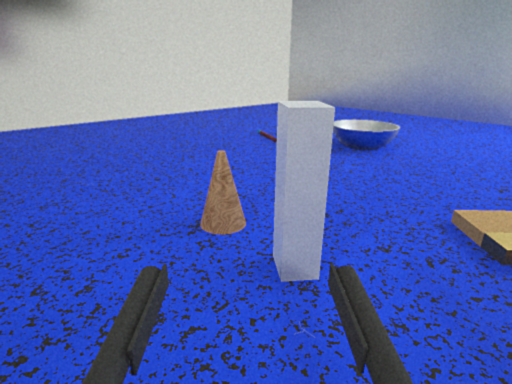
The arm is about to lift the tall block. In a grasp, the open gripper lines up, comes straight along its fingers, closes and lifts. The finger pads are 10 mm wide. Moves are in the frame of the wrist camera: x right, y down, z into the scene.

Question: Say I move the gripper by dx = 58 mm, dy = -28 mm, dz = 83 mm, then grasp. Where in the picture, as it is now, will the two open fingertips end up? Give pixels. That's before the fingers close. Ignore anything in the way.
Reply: (291, 199) and (389, 200)

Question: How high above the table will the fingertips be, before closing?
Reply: 52 mm

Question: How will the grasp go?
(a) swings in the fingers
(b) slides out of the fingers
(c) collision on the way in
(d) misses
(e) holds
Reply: c

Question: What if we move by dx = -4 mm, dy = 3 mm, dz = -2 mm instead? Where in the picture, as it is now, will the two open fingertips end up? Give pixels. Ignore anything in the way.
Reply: (157, 283) and (320, 282)

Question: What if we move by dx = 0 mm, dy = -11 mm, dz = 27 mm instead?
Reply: (182, 236) and (315, 236)
